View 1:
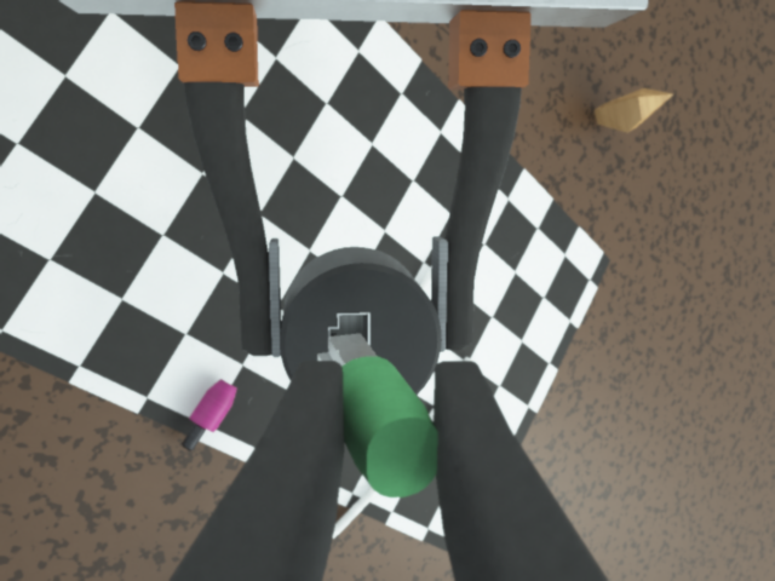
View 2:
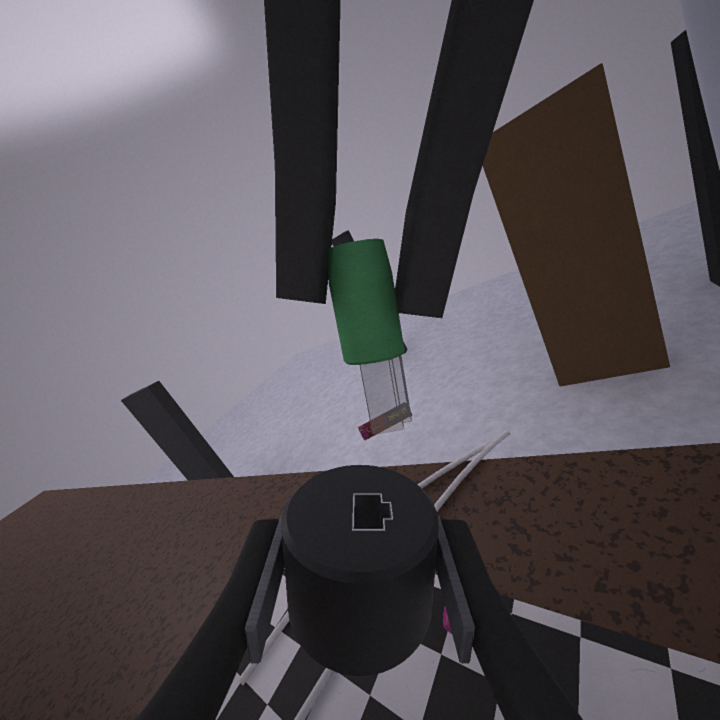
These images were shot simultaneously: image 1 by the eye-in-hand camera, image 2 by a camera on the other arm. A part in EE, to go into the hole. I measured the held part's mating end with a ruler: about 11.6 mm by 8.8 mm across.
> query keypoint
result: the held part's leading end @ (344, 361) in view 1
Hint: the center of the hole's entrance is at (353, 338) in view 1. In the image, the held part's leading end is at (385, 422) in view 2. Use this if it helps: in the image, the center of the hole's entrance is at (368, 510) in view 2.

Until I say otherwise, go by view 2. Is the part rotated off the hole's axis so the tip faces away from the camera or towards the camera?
Towards
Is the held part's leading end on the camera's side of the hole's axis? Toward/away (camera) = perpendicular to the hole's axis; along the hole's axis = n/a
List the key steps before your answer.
View 2: tip at (385, 422), hole at (368, 510)
View 1: tip at (344, 361), hole at (353, 338)
Let g be the gap along the axis, d the offset away from view 2's camera, and s the offset to the right in view 2
s ≈ 3.9 mm
In view 2 it looks 17.7 mm out along the axis: 0.76 g + 0.65 d - 0.02 s = 17.7
In view 1 it looks 3.9 mm out along the axis: 0.29 g + 0.92 d - 0.27 s = 3.9
Solving: g = 25.7 mm, d = -2.7 mm
Answer: Yes
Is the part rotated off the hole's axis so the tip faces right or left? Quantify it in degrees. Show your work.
Tip at (385, 422)
30 mm back along its center line: (361, 285)
If it were straight, that would be at (389, 283)
The difference has a component of 27.7 px left
At about 4.98 px/mm, that's 27.7 / 4.98 = 5.6 mm
Its tail end leans asin(5.6 / 30) = 11° that way, so its tip points right
Answer: 11° right
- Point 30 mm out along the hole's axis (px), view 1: (364, 382)
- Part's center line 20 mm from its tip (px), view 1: (372, 406)
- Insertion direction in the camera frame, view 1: [-0.12, -0.22, 0.97]
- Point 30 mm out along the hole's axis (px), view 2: (368, 400)
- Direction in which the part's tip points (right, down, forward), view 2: [0.18, 0.97, 0.17]
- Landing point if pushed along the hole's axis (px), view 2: (383, 519)
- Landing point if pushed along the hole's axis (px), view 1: (338, 327)
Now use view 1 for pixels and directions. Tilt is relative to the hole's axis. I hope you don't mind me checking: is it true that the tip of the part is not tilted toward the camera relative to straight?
No
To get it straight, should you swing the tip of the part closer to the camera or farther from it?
farther
